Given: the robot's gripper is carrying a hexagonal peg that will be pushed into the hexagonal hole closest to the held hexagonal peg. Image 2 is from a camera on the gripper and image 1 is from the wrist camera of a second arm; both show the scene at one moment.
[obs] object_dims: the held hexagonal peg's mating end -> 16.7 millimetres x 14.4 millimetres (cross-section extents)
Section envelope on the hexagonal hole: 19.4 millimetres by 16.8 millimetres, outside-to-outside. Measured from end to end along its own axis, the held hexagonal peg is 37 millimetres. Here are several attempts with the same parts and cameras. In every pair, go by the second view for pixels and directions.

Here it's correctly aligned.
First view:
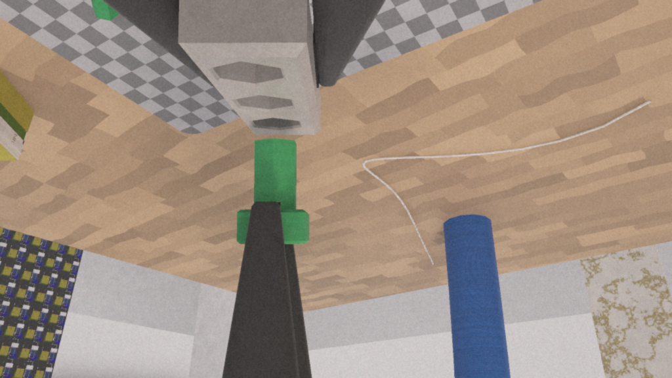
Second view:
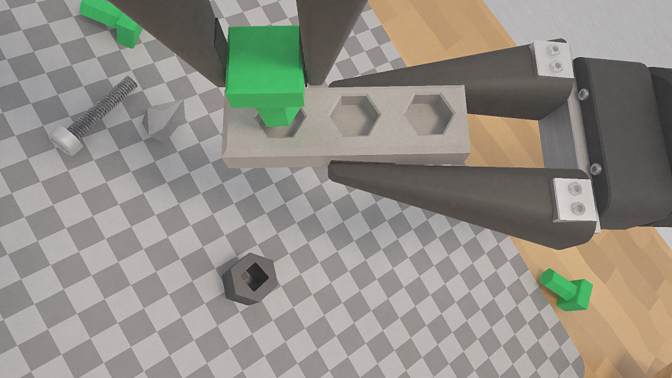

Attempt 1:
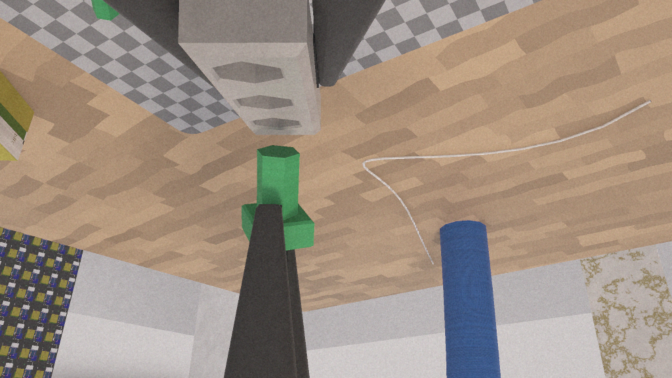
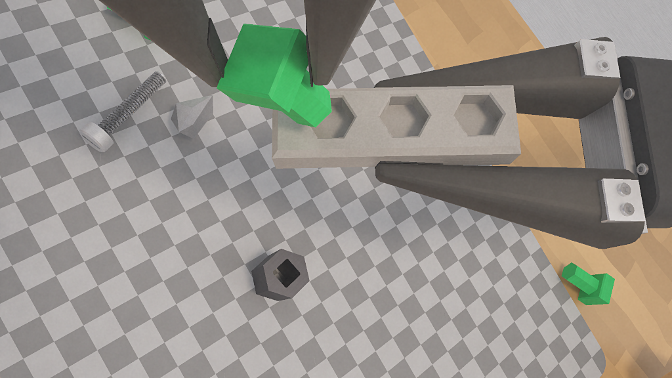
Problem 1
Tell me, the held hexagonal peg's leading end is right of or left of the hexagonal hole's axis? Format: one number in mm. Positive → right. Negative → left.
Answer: -6.0
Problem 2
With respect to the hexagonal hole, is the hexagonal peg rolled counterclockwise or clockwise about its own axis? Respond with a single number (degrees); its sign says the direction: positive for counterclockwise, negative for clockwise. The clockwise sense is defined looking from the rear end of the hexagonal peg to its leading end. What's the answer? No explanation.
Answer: -23.2
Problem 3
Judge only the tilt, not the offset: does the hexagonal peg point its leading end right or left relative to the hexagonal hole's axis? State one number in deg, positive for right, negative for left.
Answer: 26.2
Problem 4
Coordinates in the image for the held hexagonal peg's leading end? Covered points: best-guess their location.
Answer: (313, 107)
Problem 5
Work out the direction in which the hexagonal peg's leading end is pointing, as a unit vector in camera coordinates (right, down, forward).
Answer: [0.45, 0.28, 0.85]

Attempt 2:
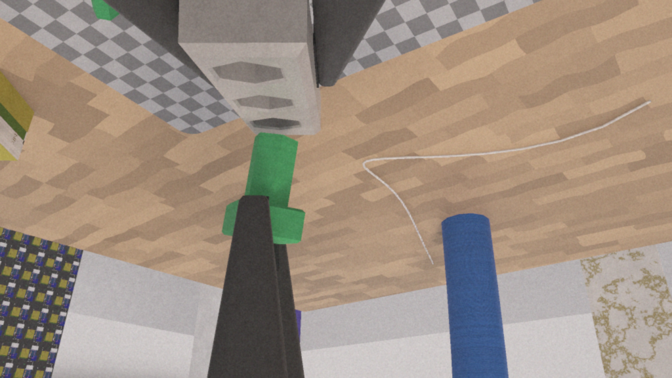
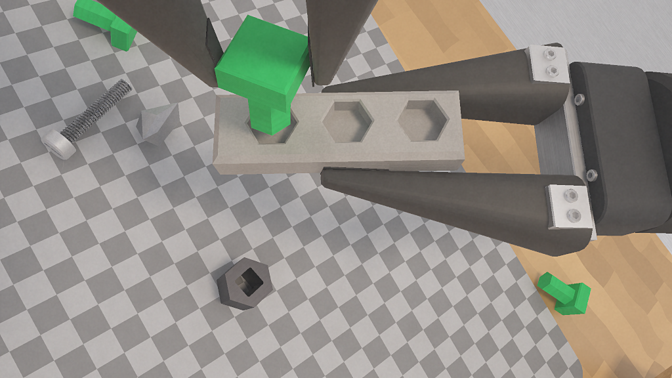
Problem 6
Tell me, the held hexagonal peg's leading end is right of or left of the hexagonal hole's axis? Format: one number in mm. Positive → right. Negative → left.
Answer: -0.1
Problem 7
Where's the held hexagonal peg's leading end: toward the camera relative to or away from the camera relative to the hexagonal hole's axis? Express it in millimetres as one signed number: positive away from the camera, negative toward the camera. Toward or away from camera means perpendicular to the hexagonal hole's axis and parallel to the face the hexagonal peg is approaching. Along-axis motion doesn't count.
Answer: -0.1
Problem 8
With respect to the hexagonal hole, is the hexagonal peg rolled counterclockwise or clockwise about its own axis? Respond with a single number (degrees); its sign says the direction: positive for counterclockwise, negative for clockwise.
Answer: -22.3
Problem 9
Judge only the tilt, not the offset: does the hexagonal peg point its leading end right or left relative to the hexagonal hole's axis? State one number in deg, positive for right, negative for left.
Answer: -7.6
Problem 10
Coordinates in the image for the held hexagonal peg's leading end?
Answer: (269, 116)
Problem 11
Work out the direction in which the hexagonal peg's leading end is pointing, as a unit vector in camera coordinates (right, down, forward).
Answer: [-0.09, 0.41, 0.91]

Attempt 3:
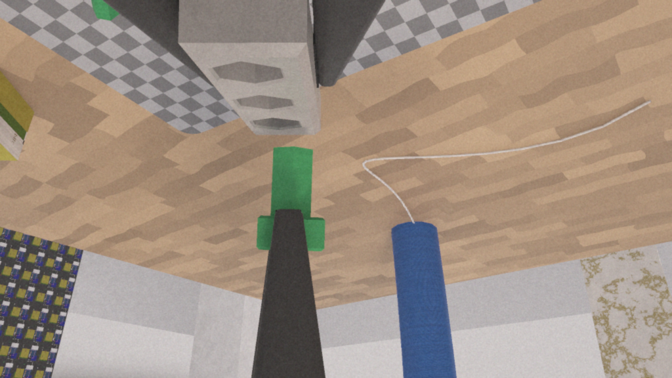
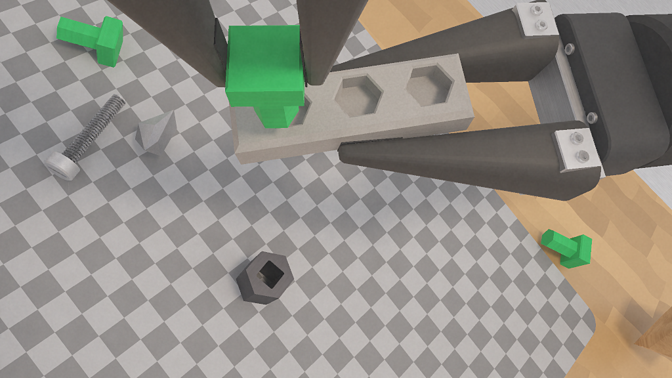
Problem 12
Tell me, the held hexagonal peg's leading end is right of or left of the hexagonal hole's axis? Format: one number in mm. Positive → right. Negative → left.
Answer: -3.9
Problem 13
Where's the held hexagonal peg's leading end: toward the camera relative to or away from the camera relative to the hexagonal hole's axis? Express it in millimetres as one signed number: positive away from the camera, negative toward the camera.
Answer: -5.5
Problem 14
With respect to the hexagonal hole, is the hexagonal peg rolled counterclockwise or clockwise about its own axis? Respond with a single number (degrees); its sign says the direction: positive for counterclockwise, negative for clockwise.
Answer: -8.2
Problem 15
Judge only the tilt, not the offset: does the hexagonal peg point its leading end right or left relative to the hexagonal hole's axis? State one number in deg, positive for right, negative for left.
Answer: -1.3
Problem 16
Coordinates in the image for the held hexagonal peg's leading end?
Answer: (276, 110)
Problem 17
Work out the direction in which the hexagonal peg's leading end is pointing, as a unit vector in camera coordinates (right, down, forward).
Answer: [-0.01, 0.31, 0.95]
